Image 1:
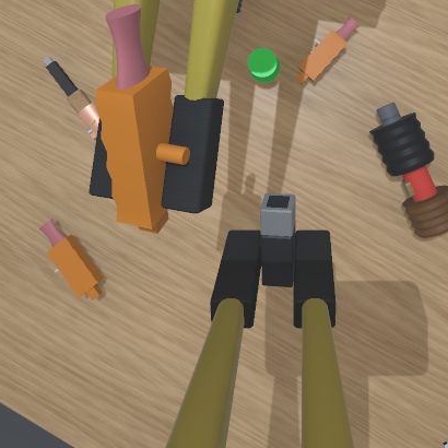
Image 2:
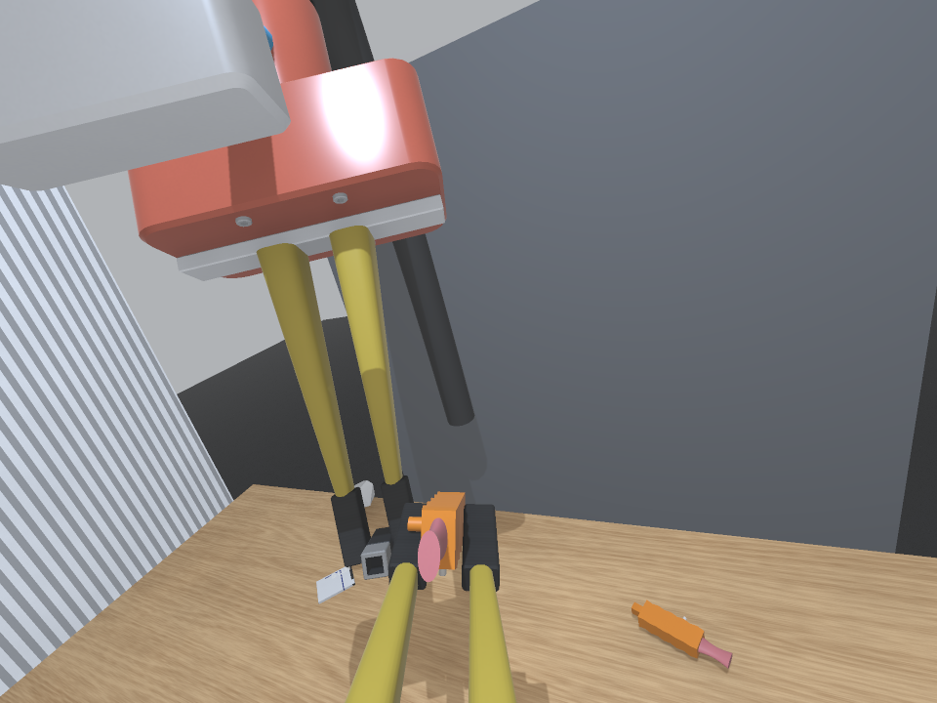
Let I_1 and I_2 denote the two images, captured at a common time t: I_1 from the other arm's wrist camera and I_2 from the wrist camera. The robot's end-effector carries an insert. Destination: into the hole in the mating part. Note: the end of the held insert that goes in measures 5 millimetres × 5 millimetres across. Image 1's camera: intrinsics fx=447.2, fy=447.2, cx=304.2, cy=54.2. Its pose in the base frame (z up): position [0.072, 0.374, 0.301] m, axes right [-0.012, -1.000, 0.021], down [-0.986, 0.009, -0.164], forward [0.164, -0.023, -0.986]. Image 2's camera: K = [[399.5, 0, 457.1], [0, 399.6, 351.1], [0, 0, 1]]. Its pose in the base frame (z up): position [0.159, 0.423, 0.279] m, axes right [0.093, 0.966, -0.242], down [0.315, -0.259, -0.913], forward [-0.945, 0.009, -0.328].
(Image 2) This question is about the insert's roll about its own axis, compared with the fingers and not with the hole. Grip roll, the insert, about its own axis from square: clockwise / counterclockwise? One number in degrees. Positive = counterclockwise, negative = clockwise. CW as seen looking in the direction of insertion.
0
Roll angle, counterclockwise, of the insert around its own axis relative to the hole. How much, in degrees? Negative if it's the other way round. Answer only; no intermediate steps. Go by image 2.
-9
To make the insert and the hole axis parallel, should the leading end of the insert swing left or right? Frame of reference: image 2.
left
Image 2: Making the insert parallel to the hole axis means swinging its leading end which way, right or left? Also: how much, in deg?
left, 6 degrees
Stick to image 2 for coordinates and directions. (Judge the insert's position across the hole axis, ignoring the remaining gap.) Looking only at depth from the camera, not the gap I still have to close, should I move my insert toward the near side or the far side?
Toward the far side.
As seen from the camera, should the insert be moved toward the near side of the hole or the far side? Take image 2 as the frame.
far
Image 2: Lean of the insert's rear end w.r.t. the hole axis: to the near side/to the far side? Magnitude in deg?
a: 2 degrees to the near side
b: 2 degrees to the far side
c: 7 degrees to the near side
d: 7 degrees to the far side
c
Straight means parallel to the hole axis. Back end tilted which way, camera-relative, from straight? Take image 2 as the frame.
Toward the camera.
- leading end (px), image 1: (154, 224)
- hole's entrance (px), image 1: (278, 201)
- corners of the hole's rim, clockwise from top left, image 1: (269, 195), (290, 196), (287, 208), (265, 207)
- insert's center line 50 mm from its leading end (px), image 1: (126, 32)
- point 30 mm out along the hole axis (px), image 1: (276, 95)
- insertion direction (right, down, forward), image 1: [0.00, 0.97, 0.24]
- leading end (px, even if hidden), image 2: (452, 511)
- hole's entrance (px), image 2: (374, 565)
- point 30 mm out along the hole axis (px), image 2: (348, 618)
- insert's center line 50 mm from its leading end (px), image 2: (432, 550)
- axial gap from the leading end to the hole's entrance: 0.6 mm
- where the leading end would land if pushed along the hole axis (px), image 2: (452, 511)
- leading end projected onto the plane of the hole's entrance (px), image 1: (154, 226)
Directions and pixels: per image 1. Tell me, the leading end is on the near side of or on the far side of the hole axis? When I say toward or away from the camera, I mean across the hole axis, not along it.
near side
